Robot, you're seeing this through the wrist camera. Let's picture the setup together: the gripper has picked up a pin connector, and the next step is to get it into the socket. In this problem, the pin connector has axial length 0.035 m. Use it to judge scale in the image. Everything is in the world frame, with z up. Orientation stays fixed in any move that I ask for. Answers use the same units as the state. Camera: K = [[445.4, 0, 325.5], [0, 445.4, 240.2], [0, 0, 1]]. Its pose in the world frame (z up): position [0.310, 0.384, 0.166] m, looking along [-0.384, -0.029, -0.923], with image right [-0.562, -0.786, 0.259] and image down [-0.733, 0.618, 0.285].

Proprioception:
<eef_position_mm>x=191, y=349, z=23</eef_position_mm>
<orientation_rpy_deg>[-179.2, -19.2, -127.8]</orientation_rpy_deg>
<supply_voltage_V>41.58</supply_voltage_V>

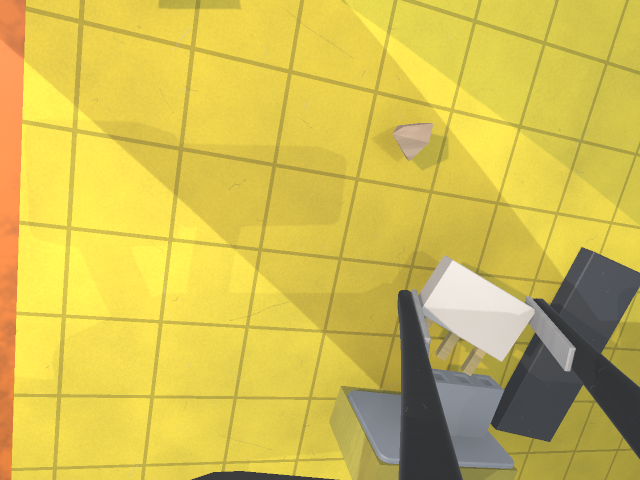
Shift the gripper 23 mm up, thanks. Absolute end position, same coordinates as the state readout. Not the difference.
x=191, y=349, z=46
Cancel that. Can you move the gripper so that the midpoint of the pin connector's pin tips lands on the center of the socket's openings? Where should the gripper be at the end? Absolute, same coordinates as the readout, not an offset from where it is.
x=174, y=346, z=22
